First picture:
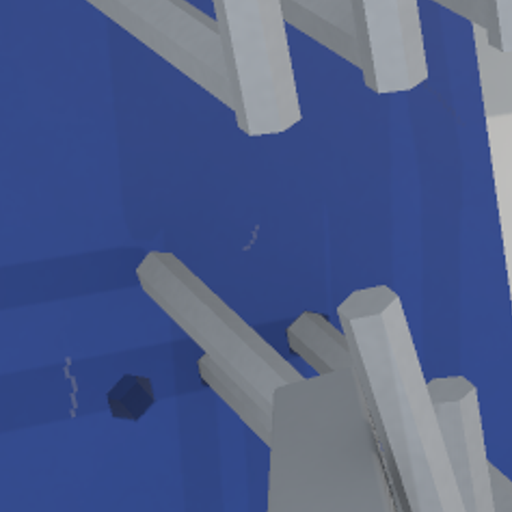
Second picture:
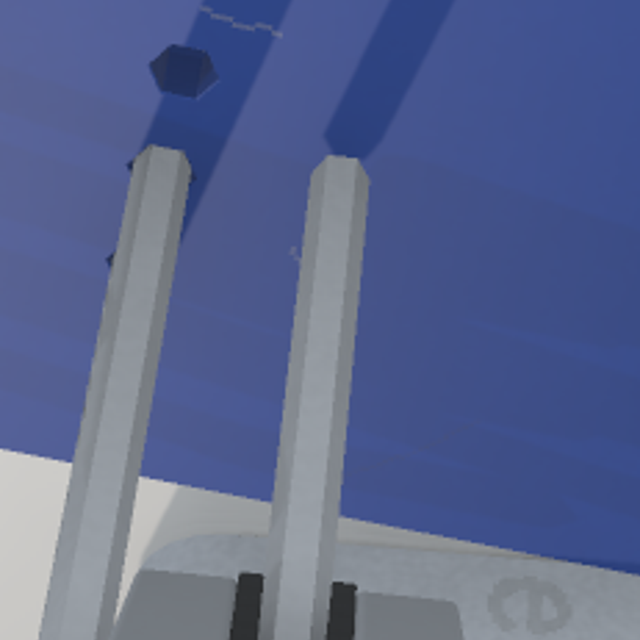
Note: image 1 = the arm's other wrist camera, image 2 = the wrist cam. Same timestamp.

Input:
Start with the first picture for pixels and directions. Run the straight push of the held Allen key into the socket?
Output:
Not yet. Roll the held Allen key 7° clockwise, as seen from its tail end. Shift the held Allen key 1.6 mm left and 10.5 mm down in the image. Then guide it straight in.
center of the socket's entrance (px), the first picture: [131, 397]
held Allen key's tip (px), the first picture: [156, 270]
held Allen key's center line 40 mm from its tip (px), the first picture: [390, 497]
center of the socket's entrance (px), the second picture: [184, 72]
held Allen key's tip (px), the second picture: [340, 174]
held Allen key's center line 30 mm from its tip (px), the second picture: [301, 550]
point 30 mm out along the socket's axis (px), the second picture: [118, 436]
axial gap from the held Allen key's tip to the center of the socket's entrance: 1.6 mm
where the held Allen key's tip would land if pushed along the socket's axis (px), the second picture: [342, 157]
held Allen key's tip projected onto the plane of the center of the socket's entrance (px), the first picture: [148, 263]

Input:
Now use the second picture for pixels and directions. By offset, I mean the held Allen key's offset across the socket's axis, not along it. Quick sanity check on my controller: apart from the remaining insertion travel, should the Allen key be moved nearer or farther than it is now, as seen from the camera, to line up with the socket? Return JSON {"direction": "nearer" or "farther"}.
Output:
{"direction": "nearer"}

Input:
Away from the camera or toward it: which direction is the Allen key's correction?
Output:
Toward the camera.
